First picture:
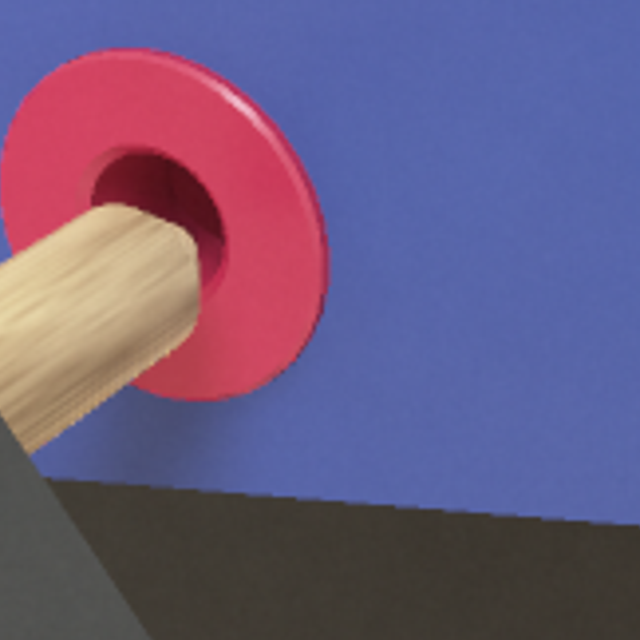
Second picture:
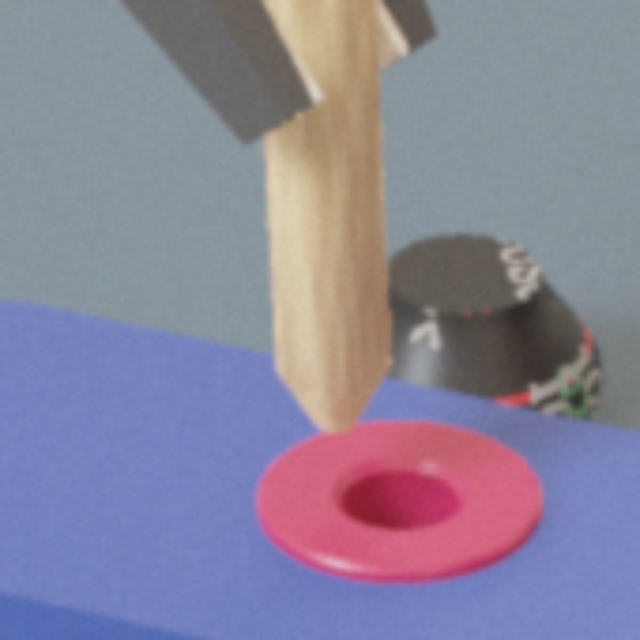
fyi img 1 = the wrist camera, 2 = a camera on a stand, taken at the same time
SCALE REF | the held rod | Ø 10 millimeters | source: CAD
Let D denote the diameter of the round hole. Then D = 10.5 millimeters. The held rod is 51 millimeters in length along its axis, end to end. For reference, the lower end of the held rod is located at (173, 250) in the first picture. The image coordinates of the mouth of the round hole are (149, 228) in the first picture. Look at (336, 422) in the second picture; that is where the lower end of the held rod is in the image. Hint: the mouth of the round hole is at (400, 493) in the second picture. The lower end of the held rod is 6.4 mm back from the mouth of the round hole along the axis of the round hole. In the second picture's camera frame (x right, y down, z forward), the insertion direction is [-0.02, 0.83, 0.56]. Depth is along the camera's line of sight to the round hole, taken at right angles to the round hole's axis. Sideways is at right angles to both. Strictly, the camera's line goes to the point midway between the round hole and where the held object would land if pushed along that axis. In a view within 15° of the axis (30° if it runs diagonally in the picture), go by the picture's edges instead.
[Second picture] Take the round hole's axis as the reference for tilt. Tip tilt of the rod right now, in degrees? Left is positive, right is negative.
-2°
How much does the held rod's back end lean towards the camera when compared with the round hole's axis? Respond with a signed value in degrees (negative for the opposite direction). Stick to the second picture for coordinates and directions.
0
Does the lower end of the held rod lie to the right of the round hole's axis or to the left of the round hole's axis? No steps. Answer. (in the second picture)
Left
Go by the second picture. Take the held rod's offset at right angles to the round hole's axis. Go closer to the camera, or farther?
Closer.
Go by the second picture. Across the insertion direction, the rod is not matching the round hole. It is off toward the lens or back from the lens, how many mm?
Back from the lens, 2 mm.
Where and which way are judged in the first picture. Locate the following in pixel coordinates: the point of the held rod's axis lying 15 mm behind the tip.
(56, 329)
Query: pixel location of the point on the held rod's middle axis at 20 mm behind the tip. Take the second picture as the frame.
(327, 225)
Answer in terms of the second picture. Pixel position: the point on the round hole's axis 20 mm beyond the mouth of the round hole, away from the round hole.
(400, 298)
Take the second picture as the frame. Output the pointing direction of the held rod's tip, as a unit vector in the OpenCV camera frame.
[0.01, 0.83, 0.56]
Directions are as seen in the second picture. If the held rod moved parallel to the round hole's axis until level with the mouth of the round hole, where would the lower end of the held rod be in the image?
(336, 484)
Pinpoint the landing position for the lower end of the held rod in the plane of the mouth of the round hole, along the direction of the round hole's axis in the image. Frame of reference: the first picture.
(221, 218)
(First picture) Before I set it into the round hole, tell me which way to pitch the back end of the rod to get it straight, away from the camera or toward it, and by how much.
Away from the camera by 2°
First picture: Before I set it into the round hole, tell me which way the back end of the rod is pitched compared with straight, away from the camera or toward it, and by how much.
Toward the camera by 2°
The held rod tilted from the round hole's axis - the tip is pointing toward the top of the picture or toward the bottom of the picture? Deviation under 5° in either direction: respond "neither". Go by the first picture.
neither
